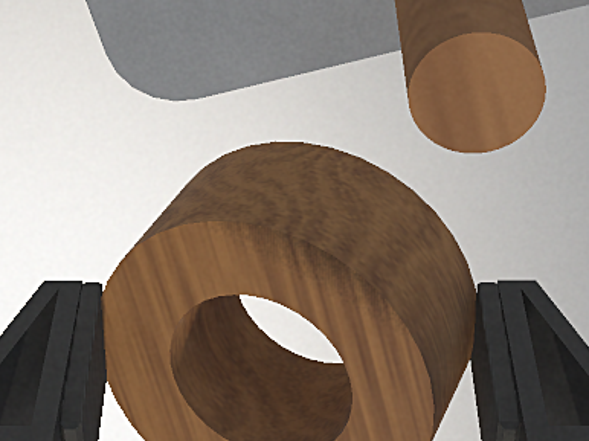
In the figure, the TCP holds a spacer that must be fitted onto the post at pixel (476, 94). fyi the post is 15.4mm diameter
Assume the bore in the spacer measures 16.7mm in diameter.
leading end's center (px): (317, 288)
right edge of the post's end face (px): (546, 86)
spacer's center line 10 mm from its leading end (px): (277, 349)
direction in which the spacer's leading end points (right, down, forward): [0.36, -0.48, 0.80]
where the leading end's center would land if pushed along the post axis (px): (312, 99)

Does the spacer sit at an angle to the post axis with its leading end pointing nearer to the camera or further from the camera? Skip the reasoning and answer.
further

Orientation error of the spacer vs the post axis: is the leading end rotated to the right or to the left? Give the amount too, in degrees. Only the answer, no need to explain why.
right, 20.6°

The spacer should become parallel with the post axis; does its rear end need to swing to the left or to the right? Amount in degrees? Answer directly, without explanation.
right, 20.6°

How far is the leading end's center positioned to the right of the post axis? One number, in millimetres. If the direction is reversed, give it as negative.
-18.3

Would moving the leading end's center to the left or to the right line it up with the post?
right

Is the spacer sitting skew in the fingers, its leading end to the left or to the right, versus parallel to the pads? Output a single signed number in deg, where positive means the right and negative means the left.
21.0
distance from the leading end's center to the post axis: 18.4 mm
